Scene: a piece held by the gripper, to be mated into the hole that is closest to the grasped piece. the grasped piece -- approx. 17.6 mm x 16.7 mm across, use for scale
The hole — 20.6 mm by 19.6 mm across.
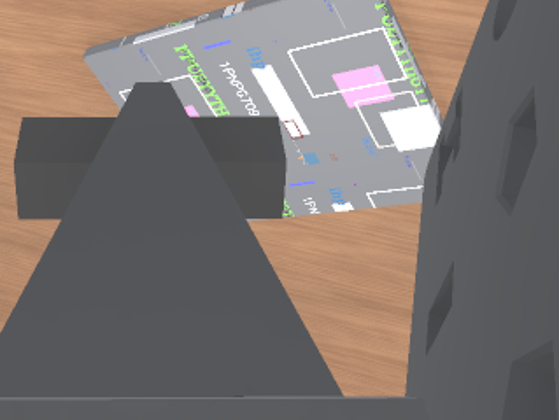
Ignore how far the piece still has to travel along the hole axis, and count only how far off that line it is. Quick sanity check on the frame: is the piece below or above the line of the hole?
Below

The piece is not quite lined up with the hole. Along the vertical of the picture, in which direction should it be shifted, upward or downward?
Upward

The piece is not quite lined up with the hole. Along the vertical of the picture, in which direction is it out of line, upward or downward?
Downward

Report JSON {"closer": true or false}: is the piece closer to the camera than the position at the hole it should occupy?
{"closer": true}

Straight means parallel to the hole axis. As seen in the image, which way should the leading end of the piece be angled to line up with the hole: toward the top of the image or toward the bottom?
bottom

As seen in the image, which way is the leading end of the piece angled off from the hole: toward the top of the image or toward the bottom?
top

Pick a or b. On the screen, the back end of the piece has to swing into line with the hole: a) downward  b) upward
b

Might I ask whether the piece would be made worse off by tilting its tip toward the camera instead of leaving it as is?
No
